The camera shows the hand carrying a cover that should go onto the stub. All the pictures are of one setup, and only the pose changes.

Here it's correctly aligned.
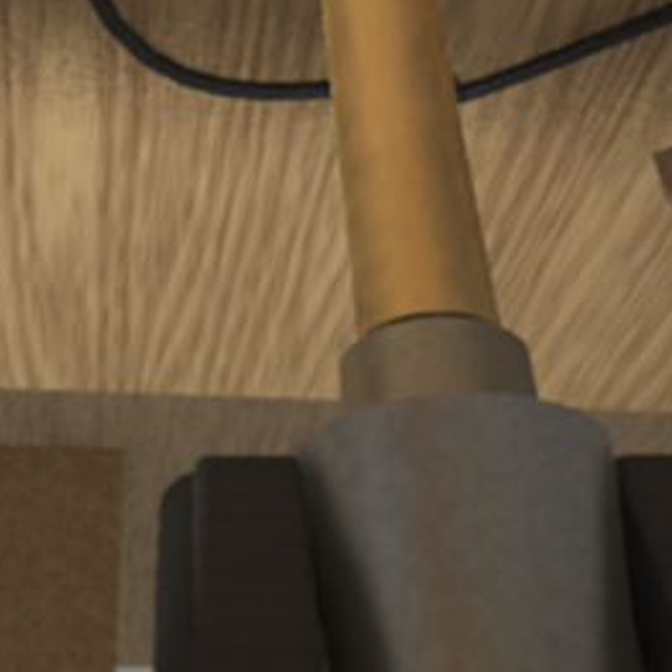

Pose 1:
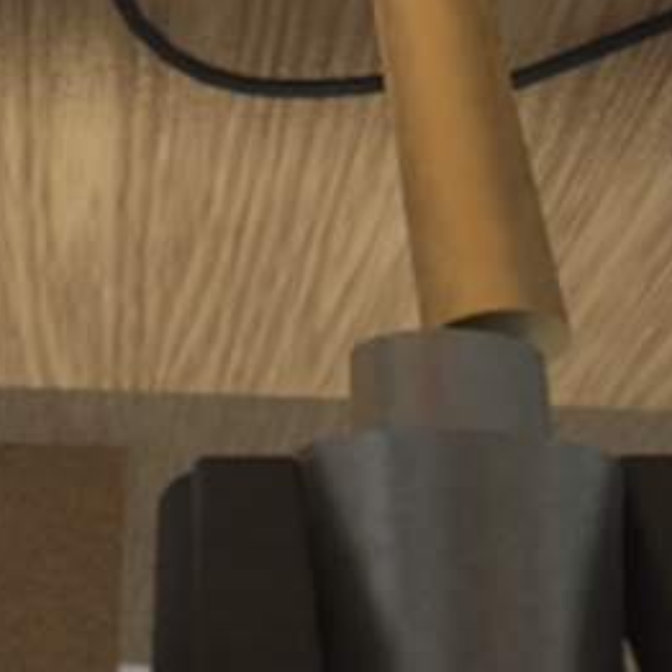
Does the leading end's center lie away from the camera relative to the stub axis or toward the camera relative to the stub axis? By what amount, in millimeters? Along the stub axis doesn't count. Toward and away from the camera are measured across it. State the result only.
Toward, 2.5 mm
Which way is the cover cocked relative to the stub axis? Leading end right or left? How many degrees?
Right, 5.5°
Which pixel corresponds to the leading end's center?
[445, 356]
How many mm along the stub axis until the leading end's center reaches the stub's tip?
1.8 mm

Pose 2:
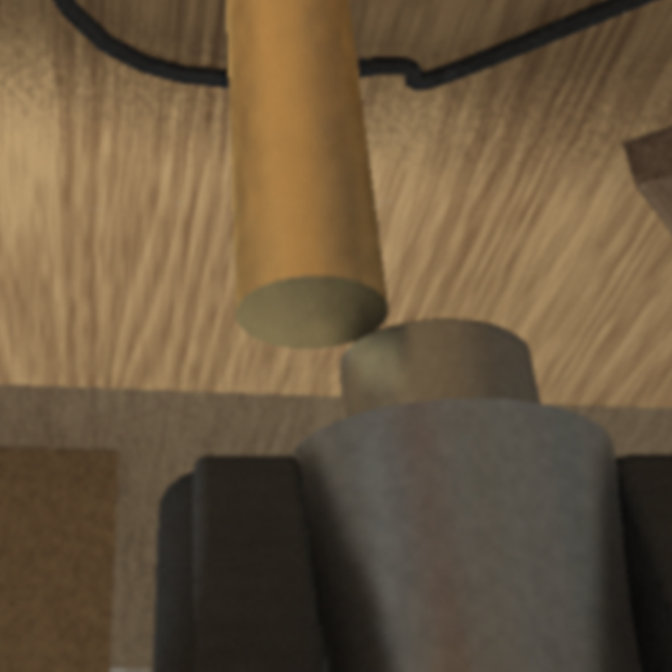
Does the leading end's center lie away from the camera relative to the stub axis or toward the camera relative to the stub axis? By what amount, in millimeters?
Away, 9.9 mm
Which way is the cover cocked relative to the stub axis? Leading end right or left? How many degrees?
Right, 0.4°
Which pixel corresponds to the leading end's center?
[433, 359]
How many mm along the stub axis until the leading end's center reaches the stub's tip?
0.4 mm

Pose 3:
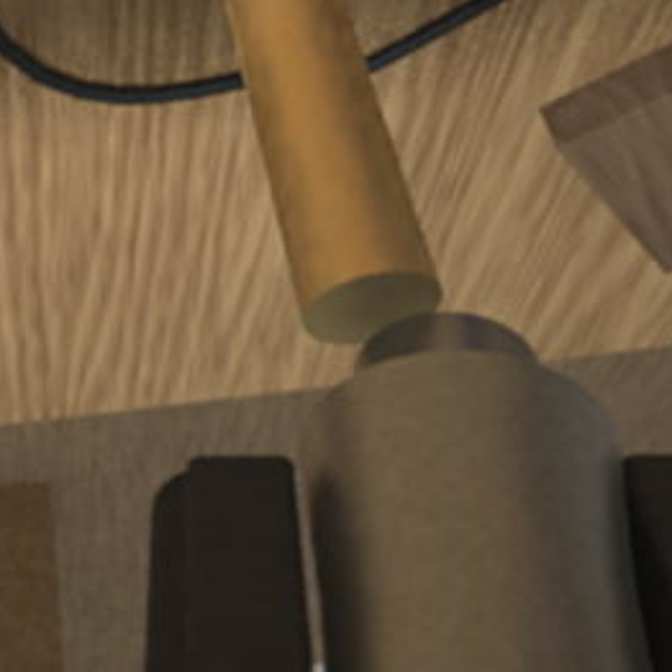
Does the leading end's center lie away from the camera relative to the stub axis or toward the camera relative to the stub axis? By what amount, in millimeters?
Away, 7.6 mm
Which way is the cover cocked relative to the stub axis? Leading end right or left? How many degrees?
Right, 9.0°
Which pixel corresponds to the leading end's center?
[445, 374]
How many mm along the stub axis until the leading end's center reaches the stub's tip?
4.6 mm

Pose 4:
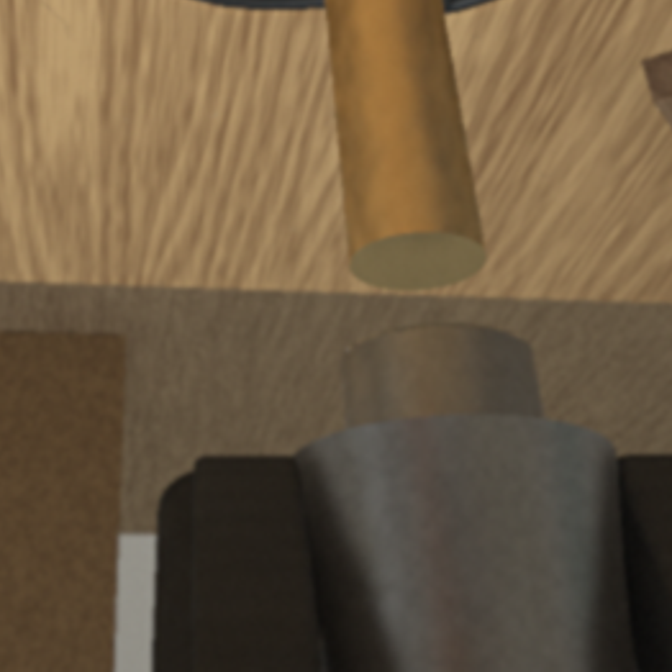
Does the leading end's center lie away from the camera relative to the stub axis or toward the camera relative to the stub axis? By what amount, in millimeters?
Toward, 2.5 mm
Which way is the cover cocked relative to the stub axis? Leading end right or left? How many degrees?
Right, 0.4°
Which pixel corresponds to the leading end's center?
[435, 357]
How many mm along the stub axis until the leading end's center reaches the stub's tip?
10.5 mm

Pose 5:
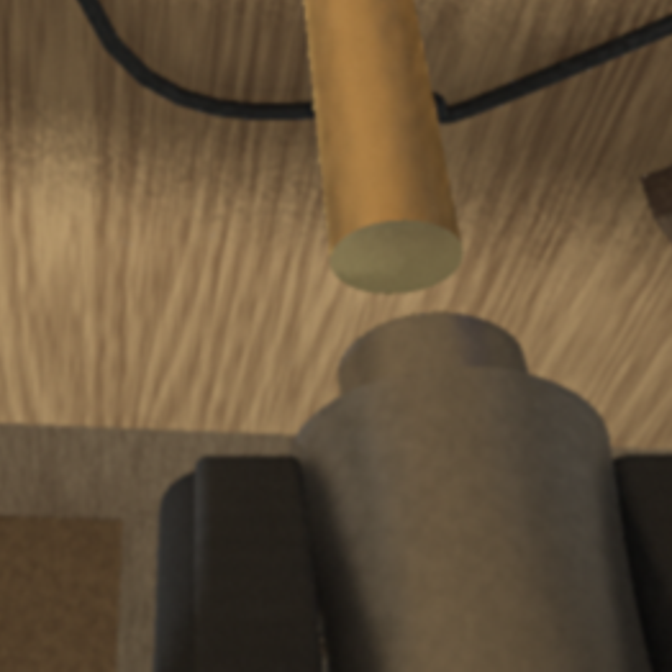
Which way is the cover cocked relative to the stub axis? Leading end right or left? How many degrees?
Left, 1.0°
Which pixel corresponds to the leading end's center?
[430, 367]
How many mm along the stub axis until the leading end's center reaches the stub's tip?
12.0 mm

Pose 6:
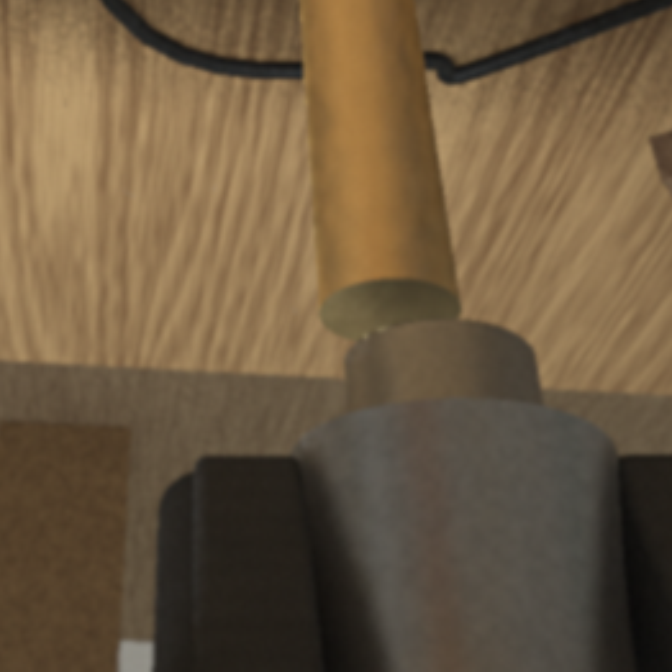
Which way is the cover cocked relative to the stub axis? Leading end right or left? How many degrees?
Right, 1.1°
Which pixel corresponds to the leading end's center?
[438, 359]
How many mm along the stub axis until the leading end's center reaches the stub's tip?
4.7 mm

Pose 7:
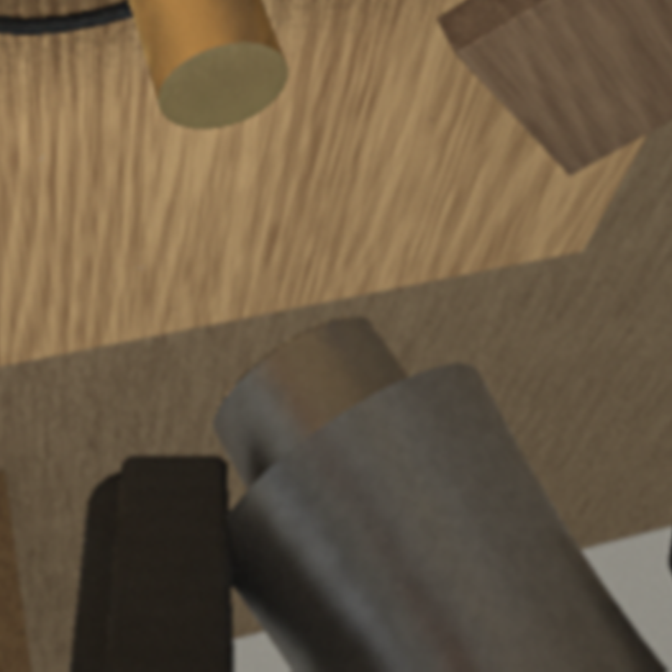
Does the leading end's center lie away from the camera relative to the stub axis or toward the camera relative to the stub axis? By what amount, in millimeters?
Away, 11.6 mm
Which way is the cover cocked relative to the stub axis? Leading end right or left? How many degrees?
Left, 14.4°
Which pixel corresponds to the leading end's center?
[293, 376]
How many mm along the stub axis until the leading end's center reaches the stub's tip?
25.5 mm
